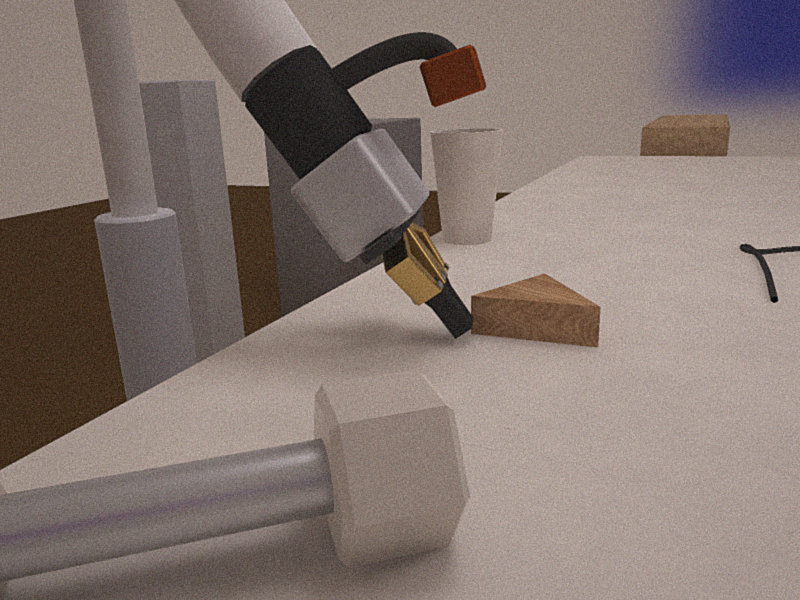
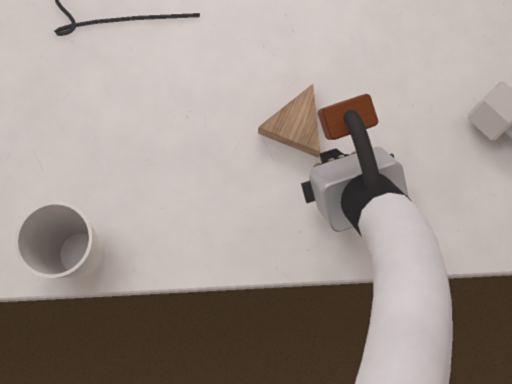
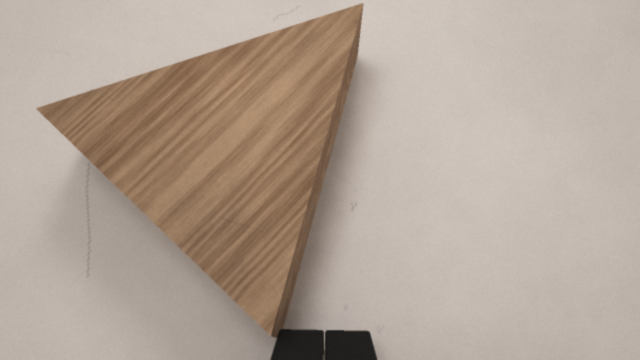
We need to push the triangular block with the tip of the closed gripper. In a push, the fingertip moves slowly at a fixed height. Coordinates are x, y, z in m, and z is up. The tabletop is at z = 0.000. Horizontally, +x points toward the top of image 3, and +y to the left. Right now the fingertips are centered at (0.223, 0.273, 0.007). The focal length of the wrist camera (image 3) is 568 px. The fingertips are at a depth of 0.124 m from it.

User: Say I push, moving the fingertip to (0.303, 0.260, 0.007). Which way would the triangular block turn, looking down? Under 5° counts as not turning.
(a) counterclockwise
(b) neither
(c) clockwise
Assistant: b
